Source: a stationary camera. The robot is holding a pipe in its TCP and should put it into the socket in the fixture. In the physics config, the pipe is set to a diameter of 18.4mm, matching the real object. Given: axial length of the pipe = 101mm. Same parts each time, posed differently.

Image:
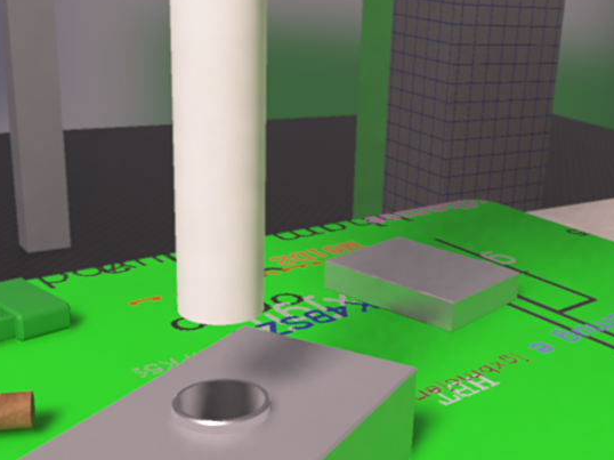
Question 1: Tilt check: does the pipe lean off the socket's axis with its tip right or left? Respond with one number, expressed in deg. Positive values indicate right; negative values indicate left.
0
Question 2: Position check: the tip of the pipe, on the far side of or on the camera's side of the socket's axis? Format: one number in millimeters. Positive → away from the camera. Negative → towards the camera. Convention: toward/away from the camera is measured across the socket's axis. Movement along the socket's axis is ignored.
0.0
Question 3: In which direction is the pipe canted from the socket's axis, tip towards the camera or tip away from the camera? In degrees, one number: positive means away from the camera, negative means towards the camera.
0

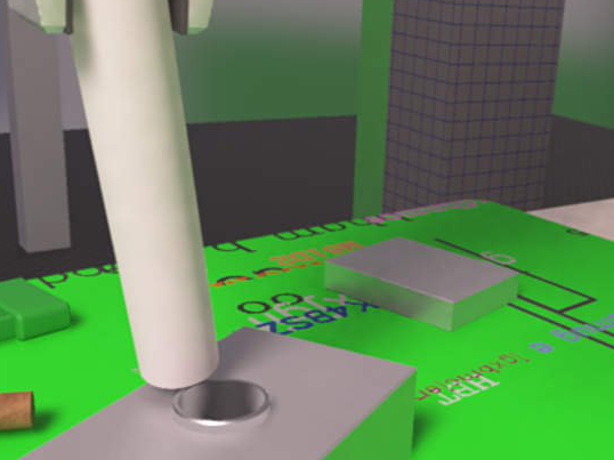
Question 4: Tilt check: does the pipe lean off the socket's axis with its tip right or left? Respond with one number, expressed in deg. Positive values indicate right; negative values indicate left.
+6
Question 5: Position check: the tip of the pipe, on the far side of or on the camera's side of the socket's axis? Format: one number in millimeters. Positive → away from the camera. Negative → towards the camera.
+15.0
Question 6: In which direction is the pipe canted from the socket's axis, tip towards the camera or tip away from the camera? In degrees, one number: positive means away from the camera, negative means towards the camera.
+13

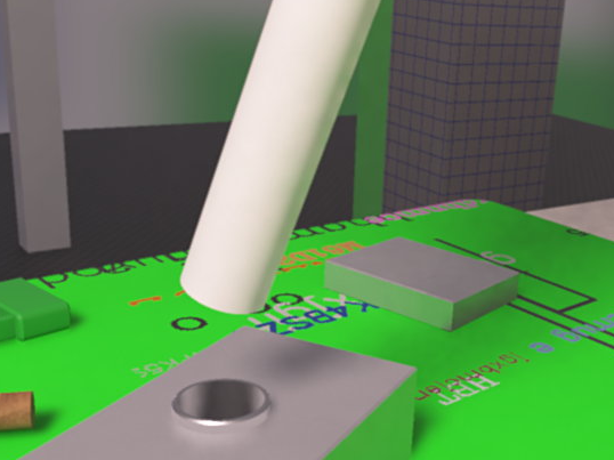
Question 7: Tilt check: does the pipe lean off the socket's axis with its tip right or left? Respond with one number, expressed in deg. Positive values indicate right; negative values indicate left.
-17
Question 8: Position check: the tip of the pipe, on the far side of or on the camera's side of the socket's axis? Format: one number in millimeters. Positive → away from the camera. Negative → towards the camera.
-4.8
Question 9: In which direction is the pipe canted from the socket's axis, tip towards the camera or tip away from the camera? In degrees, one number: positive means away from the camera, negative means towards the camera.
+9

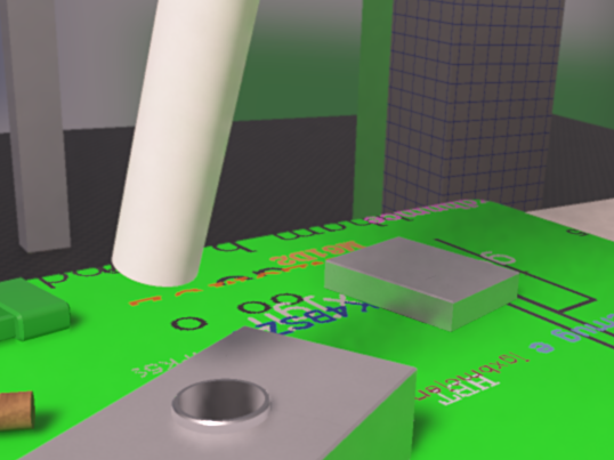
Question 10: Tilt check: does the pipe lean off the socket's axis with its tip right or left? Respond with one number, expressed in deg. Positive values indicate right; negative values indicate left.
-11
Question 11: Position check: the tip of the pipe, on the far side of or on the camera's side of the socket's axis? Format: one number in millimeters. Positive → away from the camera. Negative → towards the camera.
+10.0
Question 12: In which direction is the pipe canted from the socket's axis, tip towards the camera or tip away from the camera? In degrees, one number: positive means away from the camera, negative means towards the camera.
+10

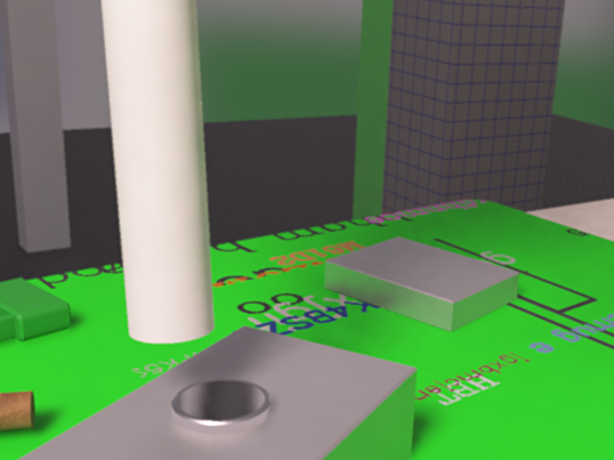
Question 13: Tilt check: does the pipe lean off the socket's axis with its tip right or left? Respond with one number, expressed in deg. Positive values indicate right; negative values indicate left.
+2
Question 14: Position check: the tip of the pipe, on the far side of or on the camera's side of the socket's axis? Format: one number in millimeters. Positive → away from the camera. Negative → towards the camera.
+5.4
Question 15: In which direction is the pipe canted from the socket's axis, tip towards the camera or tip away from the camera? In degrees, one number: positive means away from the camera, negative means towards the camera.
-5

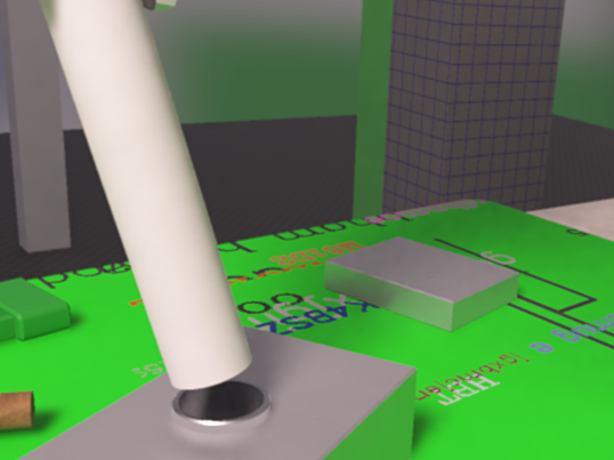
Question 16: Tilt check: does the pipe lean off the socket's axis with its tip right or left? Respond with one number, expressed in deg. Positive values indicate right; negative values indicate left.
+16
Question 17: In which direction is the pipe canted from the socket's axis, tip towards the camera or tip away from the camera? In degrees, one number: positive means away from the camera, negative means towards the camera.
-5

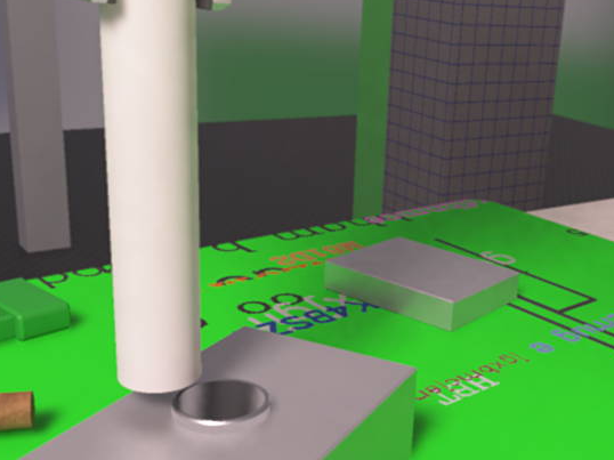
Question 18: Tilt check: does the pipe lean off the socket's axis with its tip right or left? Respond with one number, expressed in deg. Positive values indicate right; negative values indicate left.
0
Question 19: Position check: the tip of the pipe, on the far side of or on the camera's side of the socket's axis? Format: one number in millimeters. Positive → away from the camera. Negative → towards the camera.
+8.2
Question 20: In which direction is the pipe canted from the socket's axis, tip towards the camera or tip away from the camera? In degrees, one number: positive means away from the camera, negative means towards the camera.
0
